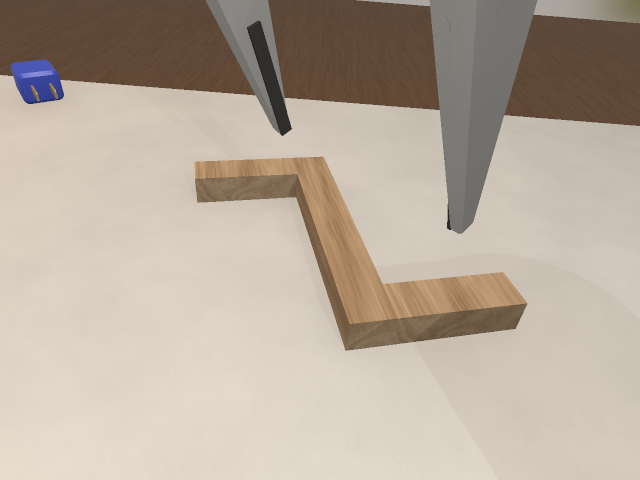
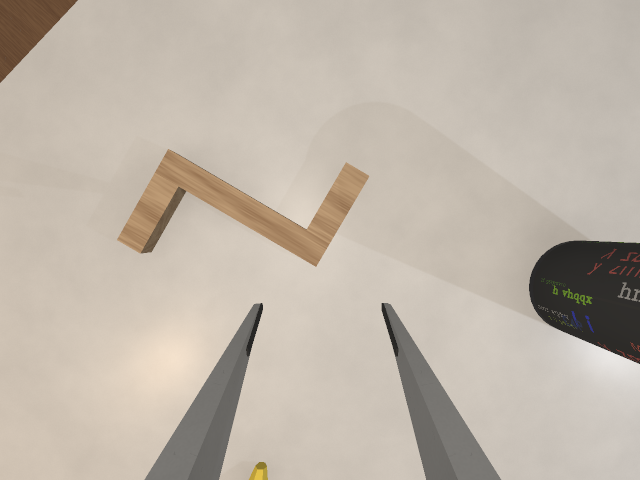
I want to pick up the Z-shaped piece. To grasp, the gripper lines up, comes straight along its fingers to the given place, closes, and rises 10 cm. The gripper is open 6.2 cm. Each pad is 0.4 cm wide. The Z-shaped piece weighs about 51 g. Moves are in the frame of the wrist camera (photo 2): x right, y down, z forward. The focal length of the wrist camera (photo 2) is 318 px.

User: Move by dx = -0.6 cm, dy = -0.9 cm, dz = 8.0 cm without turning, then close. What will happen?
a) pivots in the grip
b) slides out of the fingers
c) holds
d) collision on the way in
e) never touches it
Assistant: e
